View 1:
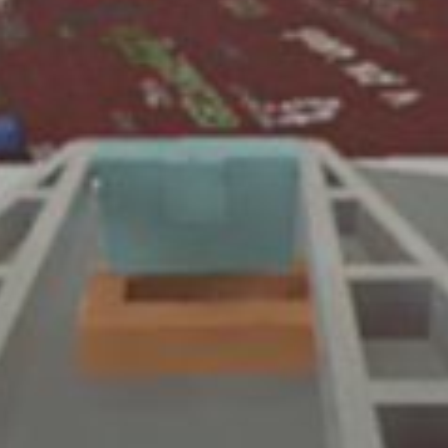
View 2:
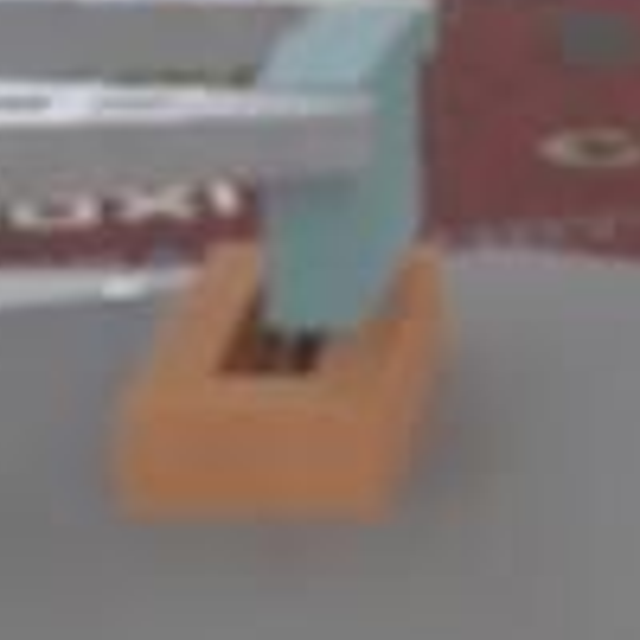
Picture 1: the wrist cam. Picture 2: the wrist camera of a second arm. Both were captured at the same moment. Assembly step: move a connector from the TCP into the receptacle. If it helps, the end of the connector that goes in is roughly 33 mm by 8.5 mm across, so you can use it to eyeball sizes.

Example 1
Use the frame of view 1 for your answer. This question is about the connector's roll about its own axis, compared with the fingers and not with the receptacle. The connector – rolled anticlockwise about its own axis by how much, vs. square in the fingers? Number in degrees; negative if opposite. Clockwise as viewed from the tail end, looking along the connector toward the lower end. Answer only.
-1
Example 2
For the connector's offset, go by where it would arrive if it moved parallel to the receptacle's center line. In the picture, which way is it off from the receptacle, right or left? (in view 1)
left
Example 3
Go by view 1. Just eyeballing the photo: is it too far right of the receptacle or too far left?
It's too far left.
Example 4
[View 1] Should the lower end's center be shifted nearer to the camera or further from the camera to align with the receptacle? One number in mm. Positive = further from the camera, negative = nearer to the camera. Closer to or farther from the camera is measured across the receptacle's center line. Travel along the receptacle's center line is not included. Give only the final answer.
-4.9
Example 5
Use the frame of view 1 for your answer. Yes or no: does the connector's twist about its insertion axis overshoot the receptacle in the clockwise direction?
Yes
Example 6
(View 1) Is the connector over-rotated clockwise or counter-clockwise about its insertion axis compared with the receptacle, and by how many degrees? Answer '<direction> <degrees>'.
clockwise 2
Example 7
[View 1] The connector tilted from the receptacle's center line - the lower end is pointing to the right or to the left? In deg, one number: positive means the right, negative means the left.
1
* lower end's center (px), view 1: (201, 261)
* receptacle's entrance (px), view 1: (220, 288)
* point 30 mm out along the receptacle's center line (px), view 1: (217, 125)
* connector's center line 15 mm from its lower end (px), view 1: (197, 183)
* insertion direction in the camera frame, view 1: [0.01, 0.94, 0.34]
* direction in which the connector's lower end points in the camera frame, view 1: [0.02, 0.94, 0.33]
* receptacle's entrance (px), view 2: (288, 317)
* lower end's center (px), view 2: (346, 277)
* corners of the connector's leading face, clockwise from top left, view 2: (331, 227), (419, 228), (362, 332), (264, 331)
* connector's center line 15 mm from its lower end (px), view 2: (342, 113)
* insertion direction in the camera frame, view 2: [-0.03, 0.92, 0.40]
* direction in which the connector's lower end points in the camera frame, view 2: [-0.04, 0.92, 0.39]
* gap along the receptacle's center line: 2.7 mm
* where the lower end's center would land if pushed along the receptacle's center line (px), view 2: (347, 305)
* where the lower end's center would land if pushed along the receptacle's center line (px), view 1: (201, 275)
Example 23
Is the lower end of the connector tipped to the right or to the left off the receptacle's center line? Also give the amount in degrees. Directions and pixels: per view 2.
1° left
